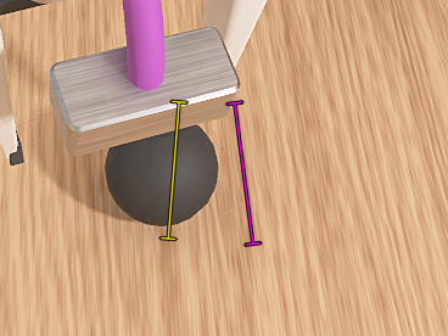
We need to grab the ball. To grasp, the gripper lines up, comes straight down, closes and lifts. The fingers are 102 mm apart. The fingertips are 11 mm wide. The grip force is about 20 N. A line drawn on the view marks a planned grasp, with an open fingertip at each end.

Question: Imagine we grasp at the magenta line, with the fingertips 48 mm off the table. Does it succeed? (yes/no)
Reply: no
